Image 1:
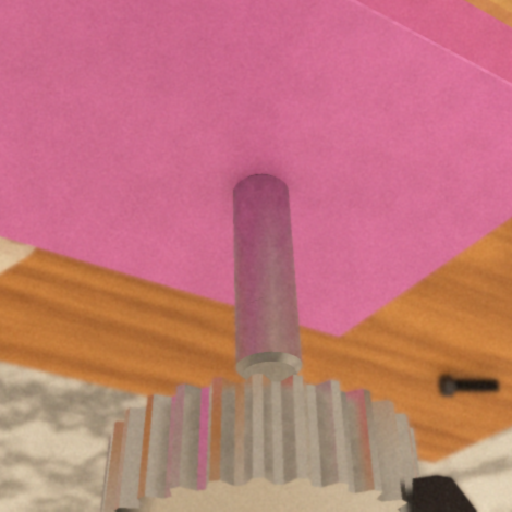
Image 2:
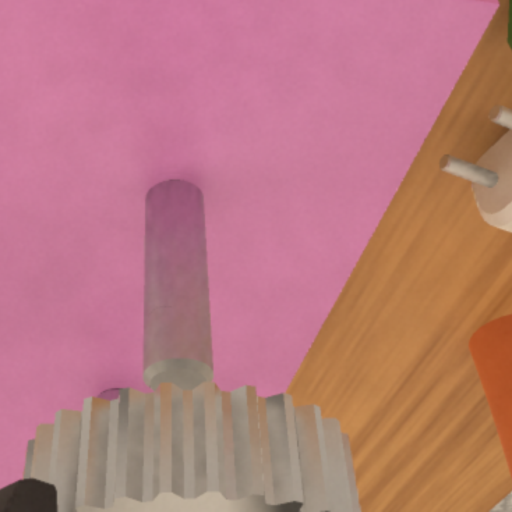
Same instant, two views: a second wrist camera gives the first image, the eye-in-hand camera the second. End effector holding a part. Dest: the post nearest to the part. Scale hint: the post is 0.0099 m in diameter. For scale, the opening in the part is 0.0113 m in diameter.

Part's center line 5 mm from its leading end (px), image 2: (189, 498)

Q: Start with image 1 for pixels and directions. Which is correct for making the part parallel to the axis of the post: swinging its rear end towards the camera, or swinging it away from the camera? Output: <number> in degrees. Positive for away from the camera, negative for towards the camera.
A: 1
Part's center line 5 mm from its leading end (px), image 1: (262, 482)
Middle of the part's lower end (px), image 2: (188, 458)
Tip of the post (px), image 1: (269, 373)
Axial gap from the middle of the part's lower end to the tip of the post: 10 mm
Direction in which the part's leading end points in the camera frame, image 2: [-0.02, -0.69, 0.72]

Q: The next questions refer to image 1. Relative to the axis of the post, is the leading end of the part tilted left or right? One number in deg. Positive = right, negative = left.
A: 1
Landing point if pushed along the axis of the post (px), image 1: (259, 375)
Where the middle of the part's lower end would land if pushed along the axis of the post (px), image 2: (186, 387)
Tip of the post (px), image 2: (178, 383)
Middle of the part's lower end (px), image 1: (261, 444)

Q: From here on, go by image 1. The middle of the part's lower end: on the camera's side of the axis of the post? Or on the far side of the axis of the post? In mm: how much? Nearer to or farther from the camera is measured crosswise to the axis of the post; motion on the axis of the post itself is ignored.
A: 1 mm to the far side
